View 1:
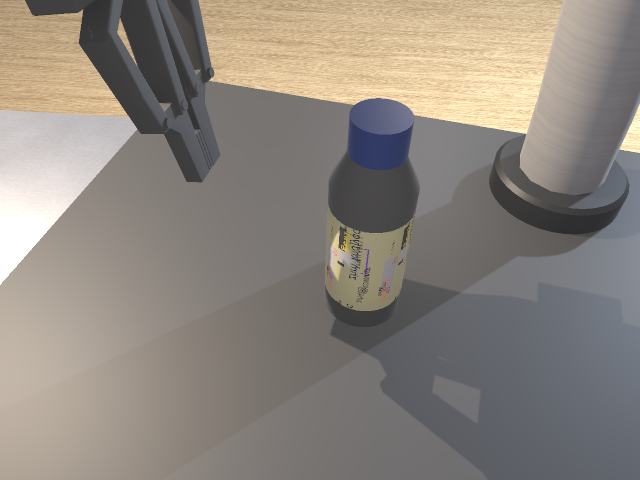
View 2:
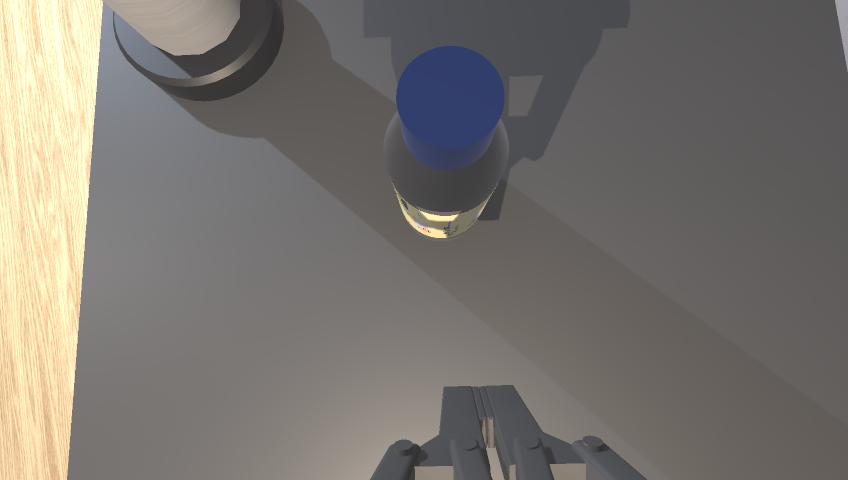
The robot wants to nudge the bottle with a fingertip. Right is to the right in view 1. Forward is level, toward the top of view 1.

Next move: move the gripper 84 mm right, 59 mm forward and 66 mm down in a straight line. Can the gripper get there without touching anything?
Yes
